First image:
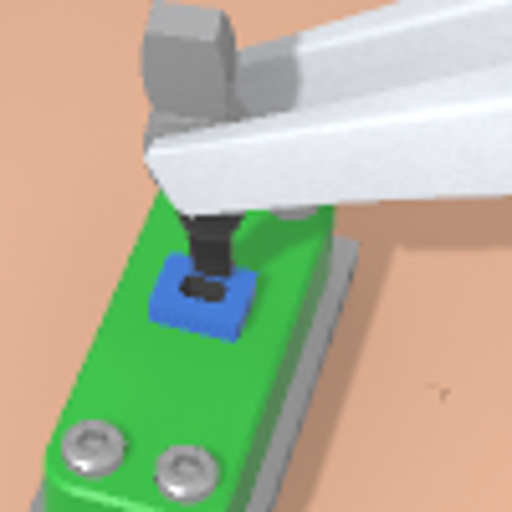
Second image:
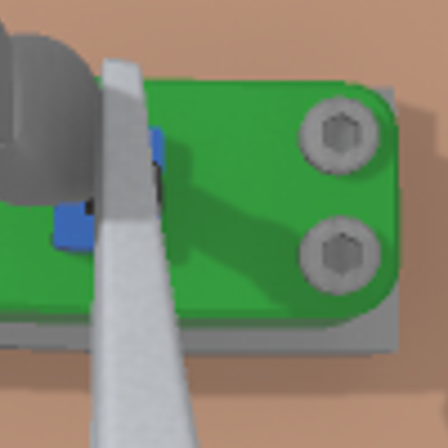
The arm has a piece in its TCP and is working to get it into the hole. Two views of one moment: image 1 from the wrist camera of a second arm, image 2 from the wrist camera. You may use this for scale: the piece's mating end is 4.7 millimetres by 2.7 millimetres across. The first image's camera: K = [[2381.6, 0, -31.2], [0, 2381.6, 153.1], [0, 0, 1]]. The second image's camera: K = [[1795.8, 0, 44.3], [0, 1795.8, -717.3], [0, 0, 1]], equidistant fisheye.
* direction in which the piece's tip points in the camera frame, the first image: [0.14, 0.45, 0.88]

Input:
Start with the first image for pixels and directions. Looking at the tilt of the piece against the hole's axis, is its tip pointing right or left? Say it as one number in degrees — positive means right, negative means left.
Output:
4

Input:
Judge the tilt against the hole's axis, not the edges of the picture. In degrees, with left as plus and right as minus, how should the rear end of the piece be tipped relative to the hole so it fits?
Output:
-4°
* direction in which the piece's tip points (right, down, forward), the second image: [0.30, 0.59, 0.75]

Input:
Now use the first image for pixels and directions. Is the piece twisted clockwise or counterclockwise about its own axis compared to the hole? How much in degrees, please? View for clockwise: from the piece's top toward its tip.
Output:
5° counterclockwise

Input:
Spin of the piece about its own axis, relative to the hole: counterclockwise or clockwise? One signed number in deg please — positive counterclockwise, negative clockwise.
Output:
5
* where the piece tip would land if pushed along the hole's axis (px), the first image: (213, 270)
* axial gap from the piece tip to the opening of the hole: 0.6 mm
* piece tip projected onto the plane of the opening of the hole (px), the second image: (146, 191)
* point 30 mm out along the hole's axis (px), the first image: (212, 98)
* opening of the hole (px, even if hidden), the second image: (109, 187)

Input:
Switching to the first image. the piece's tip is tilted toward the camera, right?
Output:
no

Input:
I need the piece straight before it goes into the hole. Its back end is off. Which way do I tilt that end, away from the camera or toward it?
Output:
Away from the camera.
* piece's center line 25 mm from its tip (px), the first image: (201, 169)
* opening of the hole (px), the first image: (203, 288)
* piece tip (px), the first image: (213, 266)

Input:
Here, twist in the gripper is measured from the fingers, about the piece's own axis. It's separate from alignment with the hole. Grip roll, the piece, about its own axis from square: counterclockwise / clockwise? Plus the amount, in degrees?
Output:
5° counterclockwise

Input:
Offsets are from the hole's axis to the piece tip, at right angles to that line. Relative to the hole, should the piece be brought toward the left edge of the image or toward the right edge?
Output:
It should be brought toward the left edge.

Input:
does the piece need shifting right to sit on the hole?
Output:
no
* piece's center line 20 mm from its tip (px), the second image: (77, 149)

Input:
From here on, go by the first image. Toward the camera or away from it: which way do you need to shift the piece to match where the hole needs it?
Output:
Toward
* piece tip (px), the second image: (147, 190)
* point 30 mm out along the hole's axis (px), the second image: (132, 118)
